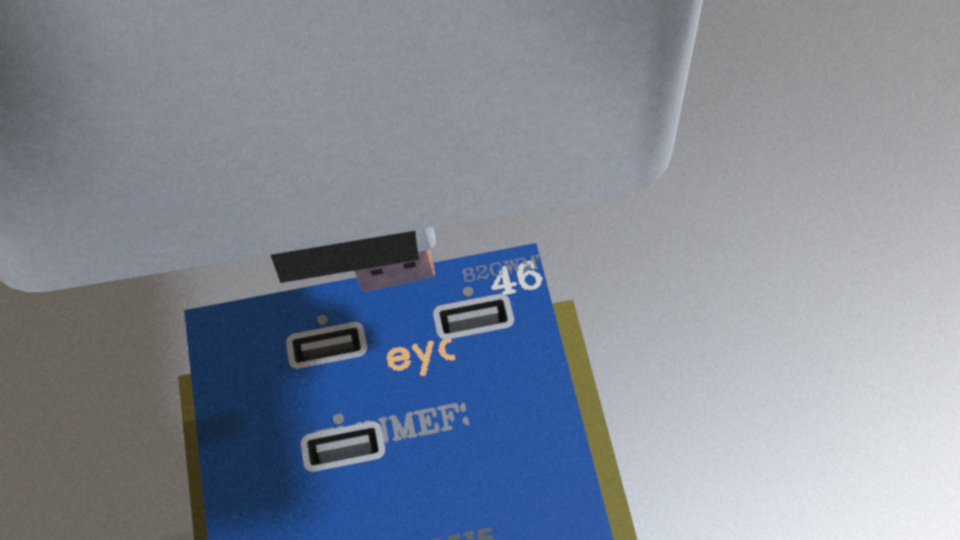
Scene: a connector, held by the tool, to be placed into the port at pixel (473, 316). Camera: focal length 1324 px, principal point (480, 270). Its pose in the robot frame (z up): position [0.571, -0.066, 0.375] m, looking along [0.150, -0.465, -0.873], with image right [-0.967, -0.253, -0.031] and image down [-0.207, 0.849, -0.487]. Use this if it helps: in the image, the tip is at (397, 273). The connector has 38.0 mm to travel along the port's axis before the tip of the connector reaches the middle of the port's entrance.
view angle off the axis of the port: 27 degrees
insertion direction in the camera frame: [0.03, 0.49, 0.87]
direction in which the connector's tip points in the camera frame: [0.11, 0.47, 0.88]
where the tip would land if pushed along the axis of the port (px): (414, 371)
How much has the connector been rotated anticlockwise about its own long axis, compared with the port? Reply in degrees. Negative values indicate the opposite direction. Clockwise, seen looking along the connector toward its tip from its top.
-1
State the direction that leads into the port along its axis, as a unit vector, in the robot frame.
[0.00, 0.00, -1.00]
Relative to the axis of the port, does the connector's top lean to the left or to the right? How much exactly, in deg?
left, 5 degrees
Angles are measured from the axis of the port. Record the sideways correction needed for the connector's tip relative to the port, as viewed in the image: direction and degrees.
Left, 5°
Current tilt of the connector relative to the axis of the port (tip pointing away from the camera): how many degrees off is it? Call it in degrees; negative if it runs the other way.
0
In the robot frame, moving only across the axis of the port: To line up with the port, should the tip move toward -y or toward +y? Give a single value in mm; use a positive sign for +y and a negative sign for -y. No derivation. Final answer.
-13.8
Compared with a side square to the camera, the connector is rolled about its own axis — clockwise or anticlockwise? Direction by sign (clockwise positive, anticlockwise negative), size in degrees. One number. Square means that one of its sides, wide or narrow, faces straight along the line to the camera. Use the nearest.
9
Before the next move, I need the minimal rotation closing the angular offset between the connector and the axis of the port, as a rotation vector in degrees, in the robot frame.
[2, -4, 0]
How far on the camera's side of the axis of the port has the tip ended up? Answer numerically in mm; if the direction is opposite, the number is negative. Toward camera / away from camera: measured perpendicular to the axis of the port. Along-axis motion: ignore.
9.9
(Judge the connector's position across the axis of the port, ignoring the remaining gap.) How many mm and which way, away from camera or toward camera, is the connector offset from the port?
9.9 mm toward the camera.
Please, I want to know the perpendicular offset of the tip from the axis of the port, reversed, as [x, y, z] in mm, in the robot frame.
[-7.8, -13.8, 0.0]
